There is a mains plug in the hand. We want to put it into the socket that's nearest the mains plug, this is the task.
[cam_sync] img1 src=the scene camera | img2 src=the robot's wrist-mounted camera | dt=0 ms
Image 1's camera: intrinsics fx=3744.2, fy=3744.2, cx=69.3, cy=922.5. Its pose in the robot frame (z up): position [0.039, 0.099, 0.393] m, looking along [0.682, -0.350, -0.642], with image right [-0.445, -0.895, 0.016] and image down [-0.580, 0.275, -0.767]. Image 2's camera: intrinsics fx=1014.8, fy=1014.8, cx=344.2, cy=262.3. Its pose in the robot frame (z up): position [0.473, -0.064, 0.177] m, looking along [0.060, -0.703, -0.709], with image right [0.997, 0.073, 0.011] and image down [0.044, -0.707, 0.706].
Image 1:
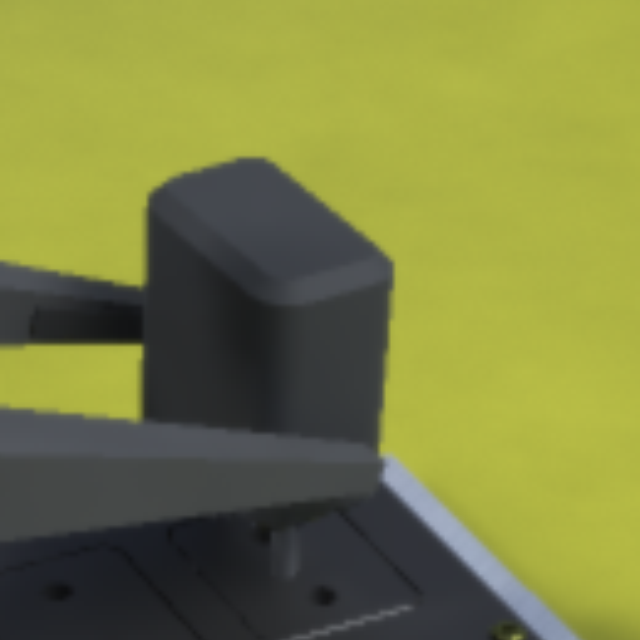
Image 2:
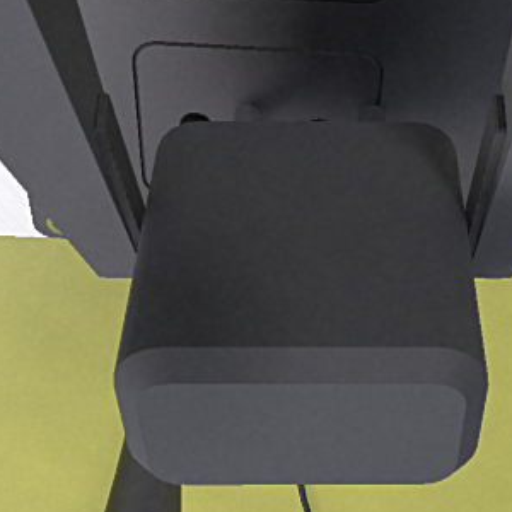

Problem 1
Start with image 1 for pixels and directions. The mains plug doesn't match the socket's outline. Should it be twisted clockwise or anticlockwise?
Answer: clockwise
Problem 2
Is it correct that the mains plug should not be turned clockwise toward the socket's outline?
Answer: No
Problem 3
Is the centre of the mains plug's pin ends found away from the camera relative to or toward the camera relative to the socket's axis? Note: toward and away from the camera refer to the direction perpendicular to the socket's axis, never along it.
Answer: away
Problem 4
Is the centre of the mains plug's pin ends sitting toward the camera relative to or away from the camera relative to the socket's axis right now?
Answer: away
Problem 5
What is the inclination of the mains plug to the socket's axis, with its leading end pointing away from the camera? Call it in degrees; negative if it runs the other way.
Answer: 0
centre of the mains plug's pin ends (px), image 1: (251, 544)
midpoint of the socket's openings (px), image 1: (293, 565)
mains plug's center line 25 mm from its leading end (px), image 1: (258, 412)
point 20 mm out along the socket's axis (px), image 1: (299, 459)
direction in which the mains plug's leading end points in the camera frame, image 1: [-0.02, 0.77, 0.64]
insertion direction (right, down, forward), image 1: [-0.02, 0.77, 0.64]
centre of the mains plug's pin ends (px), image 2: (309, 114)
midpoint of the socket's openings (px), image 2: (257, 128)
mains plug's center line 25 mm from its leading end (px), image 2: (306, 225)
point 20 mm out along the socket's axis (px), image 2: (250, 215)
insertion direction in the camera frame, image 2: [-0.01, -0.71, 0.71]
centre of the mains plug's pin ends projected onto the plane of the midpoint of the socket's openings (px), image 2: (309, 114)
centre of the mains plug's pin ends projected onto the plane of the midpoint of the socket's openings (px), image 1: (251, 545)
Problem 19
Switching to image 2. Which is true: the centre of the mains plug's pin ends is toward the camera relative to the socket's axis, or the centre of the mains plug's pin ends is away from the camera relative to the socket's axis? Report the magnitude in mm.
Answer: toward, 3.4 mm
